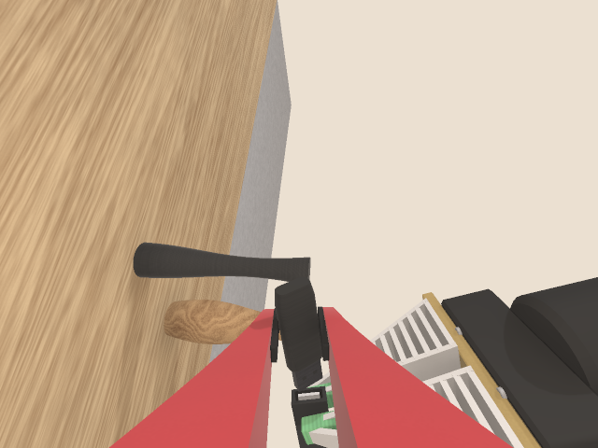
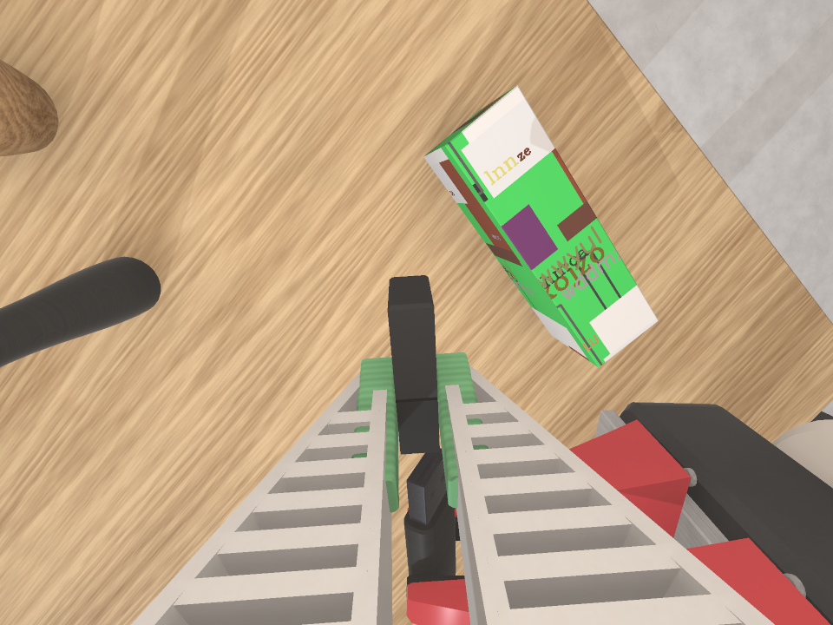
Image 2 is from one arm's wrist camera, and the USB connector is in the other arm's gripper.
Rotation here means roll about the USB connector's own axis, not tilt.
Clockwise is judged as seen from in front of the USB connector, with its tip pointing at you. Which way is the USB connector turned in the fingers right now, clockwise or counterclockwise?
clockwise
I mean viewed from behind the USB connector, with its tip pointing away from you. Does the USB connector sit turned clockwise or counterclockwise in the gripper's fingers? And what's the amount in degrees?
counterclockwise, 29°
